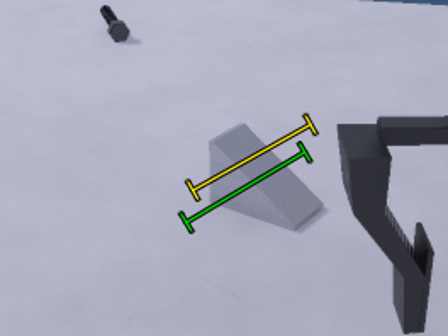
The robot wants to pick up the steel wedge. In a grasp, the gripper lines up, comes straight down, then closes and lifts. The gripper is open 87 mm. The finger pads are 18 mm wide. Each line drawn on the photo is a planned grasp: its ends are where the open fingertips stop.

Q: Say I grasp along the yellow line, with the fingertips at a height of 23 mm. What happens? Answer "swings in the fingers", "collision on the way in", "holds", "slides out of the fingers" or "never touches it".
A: holds
